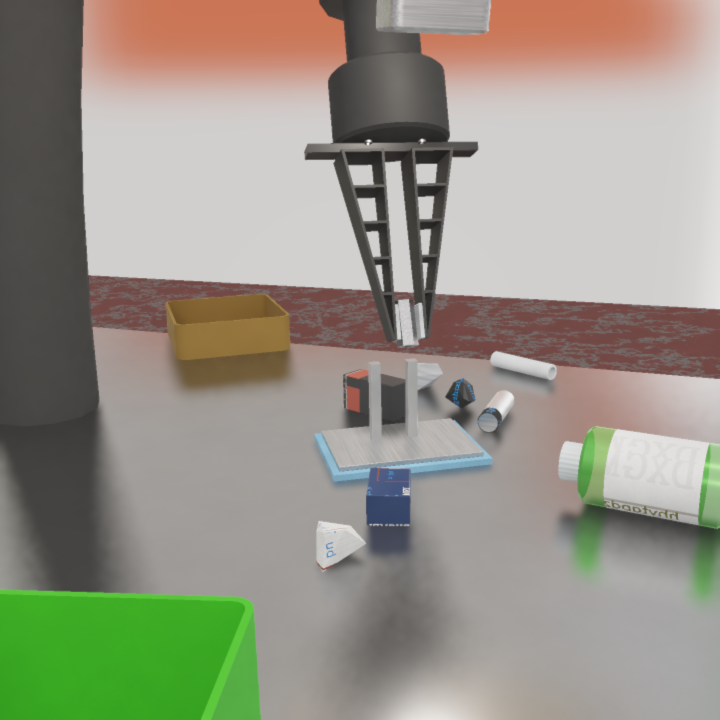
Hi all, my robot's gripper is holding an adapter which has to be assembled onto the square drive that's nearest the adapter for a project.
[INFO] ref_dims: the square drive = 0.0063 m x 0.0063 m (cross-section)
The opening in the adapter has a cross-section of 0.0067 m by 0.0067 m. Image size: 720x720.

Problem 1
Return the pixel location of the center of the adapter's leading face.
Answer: (408, 346)

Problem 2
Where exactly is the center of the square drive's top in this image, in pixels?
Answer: (411, 360)

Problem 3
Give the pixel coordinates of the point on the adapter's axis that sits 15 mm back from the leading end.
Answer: (405, 322)

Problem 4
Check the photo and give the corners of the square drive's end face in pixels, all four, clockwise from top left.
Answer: (405, 359), (414, 358), (417, 360), (407, 361)

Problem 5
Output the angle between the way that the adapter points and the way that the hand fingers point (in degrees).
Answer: 3

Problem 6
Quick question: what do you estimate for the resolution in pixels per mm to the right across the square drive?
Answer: 1.6

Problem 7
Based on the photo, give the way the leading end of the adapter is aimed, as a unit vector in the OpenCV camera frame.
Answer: [0.11, 0.99, -0.10]

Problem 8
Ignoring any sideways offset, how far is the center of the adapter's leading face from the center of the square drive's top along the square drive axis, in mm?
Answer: 8 mm

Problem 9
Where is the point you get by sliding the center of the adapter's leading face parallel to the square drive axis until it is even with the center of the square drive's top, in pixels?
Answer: (408, 358)

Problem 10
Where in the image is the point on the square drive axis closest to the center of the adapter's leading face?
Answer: (411, 348)

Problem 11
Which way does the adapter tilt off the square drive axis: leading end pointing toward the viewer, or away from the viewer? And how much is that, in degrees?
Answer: 21° toward

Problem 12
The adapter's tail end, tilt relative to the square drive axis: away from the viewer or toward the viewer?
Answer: away

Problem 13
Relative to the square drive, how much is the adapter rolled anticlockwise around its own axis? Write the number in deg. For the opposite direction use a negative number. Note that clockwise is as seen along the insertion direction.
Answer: 20

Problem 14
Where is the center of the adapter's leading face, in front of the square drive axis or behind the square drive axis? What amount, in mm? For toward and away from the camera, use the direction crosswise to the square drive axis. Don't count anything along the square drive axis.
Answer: Unclear from this view: somewhere between 0 mm and 11 mm behind. A closer look or another angle would help.
